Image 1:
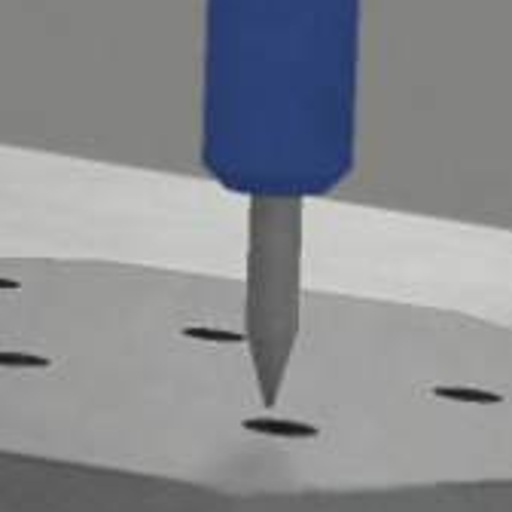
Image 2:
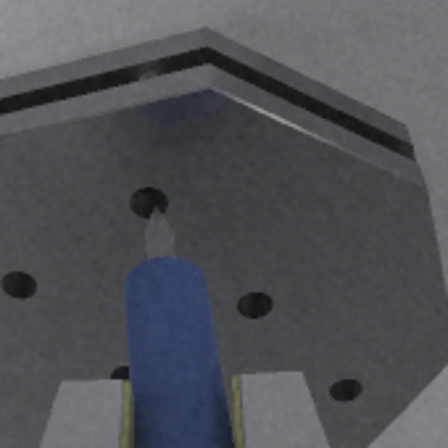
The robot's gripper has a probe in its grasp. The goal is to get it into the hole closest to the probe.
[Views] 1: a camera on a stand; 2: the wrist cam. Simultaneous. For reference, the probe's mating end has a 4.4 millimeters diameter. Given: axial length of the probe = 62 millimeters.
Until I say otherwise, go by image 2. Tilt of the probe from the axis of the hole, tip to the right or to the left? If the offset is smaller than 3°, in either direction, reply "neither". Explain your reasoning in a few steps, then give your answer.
Tip at (156, 208)
50 mm back along its center line: (183, 435)
If it were straight, that would be at (152, 439)
The difference has a component of 30.5 px to the right
At about 7.79 px/mm, that's 30.5 / 7.79 = 3.9 mm
Its back end leans asin(3.9 / 50) = 4° that way, so its tip points to the left
Answer: Left
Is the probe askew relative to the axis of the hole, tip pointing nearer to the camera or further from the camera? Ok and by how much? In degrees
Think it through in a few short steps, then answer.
If it were straight, the probe would be seen about 37° from end-on
It's seen about 37° from end-on
Its back end leans 37 - 37 = 0°
Answer: 0°
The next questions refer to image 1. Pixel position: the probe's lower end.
(268, 407)
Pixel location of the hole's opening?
(280, 427)
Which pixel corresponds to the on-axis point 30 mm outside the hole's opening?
(319, 69)
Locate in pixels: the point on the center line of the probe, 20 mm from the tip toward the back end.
(277, 168)
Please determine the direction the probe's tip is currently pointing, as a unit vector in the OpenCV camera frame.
[-0.04, 0.99, 0.12]
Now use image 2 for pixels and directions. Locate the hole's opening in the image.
(148, 203)
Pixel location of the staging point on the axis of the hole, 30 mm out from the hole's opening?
(145, 326)
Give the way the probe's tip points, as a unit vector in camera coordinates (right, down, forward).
[-0.10, -0.42, 0.90]
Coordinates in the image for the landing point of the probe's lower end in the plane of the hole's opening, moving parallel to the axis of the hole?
(156, 202)
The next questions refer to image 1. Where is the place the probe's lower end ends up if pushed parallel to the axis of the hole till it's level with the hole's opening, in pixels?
(266, 427)
